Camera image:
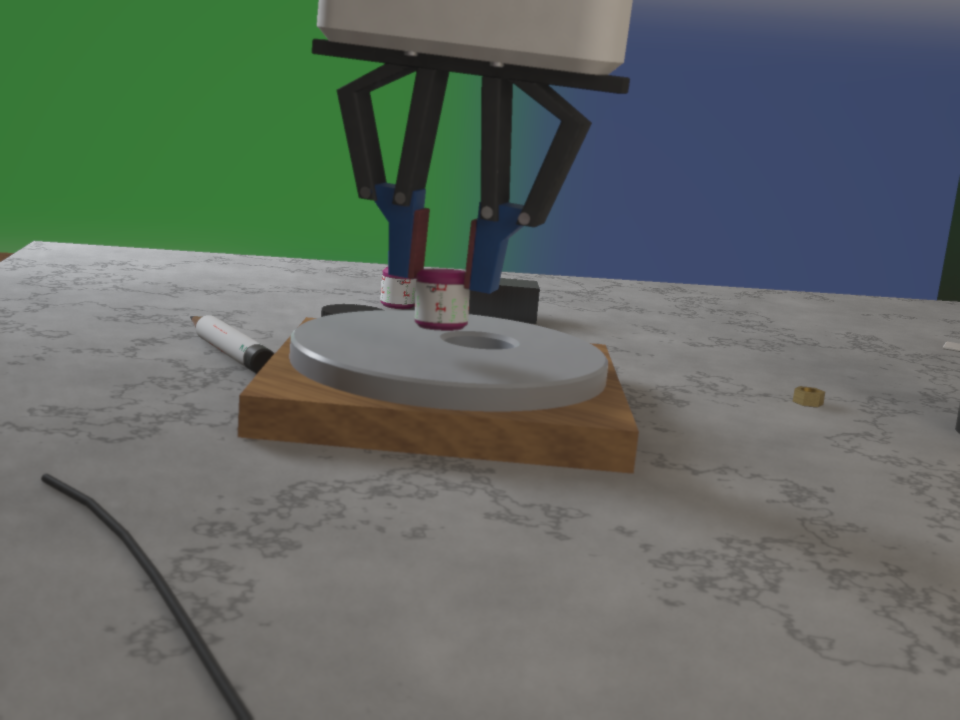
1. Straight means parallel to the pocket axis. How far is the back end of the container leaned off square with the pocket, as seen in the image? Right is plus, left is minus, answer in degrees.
-2.2°

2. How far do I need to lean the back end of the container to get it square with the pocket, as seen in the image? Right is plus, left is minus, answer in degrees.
2.2°

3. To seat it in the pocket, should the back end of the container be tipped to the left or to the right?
right

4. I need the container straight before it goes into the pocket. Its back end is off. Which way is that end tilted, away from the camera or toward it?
Away from the camera.

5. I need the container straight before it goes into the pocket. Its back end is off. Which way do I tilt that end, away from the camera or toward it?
Toward the camera.

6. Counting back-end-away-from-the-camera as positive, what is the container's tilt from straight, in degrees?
3.8 degrees

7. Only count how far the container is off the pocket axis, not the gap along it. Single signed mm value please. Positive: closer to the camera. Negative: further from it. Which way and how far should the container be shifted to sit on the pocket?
-37

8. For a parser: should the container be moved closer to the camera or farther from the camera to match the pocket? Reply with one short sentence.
It should be moved farther from the camera.

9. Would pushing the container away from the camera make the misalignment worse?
No

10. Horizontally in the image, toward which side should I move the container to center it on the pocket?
The right.

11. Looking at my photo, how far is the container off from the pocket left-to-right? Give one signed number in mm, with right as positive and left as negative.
-17 mm

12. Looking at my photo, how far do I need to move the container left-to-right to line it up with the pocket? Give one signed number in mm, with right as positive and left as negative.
+17 mm
